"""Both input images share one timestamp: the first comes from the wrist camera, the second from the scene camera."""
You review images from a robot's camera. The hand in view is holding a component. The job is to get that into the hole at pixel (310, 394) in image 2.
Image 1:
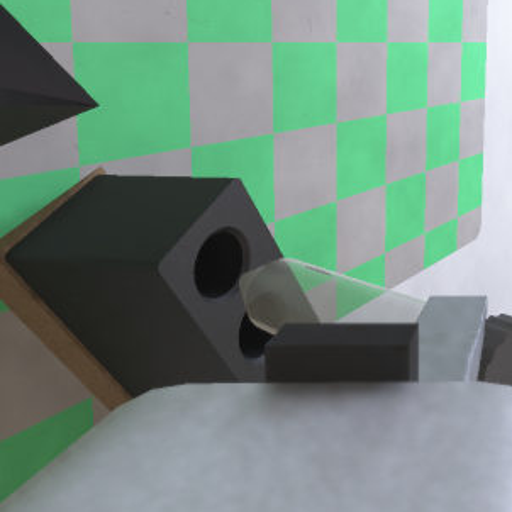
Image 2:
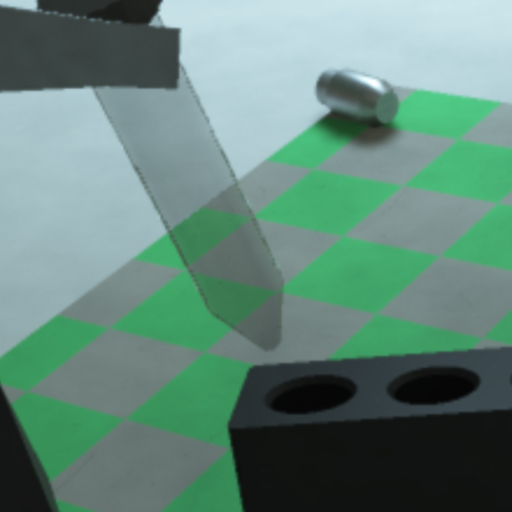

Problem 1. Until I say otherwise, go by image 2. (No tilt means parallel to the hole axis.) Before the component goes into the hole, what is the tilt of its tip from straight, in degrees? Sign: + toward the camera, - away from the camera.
-17°
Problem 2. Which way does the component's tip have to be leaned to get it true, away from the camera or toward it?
Toward
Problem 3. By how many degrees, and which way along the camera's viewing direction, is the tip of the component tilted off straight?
17° away from the camera
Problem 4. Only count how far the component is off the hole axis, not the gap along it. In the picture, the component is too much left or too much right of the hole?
Too much left
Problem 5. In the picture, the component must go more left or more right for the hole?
More right
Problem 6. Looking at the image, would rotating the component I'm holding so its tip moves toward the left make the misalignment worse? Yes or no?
No
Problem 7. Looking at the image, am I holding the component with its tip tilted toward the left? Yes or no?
No
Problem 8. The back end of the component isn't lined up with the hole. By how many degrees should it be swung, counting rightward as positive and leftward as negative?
+13°
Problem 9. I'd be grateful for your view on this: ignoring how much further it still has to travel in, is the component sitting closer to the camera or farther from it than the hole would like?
closer
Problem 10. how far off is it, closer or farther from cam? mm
closer, 10.5 mm
